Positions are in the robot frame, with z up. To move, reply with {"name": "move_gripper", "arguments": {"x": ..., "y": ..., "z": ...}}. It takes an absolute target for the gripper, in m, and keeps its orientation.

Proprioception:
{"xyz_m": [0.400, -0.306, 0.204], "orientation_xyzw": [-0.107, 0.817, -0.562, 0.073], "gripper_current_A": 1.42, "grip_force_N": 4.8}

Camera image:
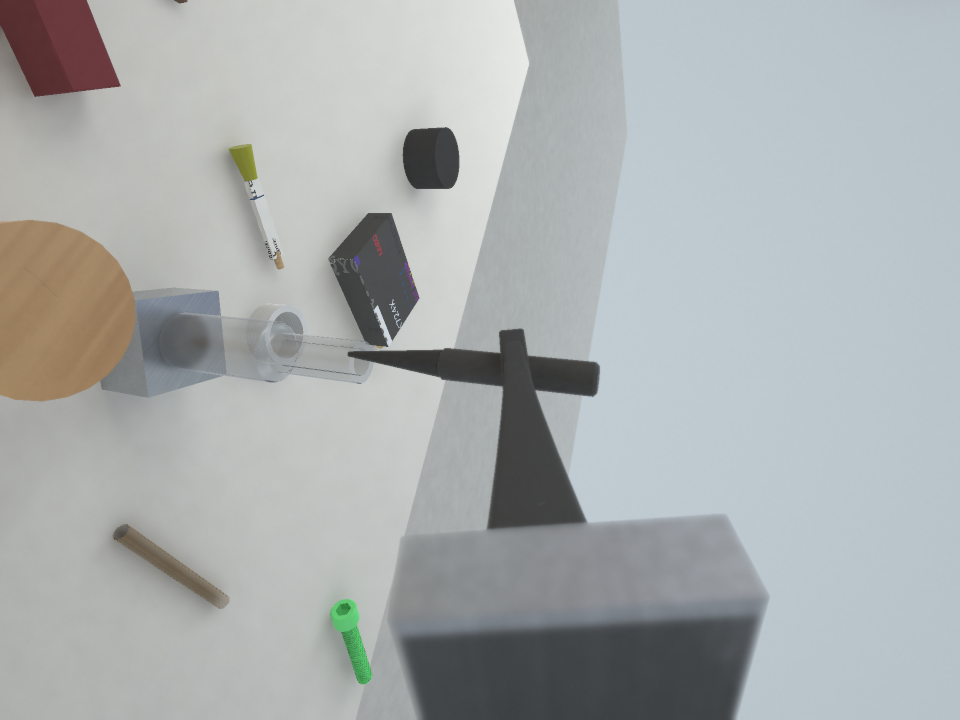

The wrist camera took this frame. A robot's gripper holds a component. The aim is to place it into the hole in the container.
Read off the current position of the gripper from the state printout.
[0.400, -0.306, 0.204]
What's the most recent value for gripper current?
1.42 A
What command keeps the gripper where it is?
{"name": "move_gripper", "arguments": {"x": 0.400, "y": -0.306, "z": 0.204}}
